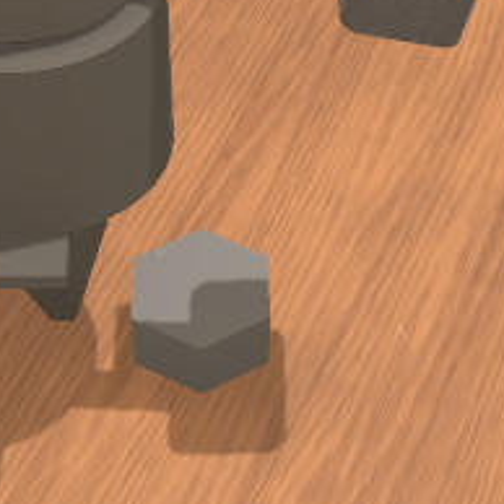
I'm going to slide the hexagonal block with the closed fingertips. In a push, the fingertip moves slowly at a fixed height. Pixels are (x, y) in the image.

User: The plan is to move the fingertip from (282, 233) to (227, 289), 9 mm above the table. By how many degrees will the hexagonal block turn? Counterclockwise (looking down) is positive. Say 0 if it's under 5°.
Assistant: 0
